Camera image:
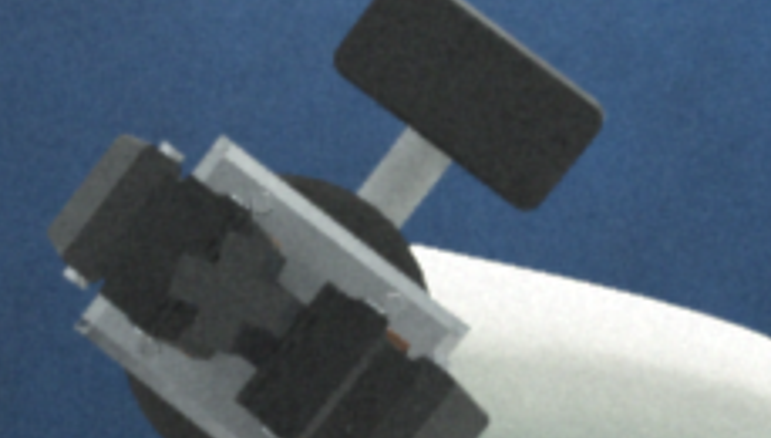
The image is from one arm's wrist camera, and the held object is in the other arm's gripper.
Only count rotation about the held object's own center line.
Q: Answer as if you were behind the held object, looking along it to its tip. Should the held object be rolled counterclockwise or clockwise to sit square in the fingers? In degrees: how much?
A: 18 degrees counterclockwise
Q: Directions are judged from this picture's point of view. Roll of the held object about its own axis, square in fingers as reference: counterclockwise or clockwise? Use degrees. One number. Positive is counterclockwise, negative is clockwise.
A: 18
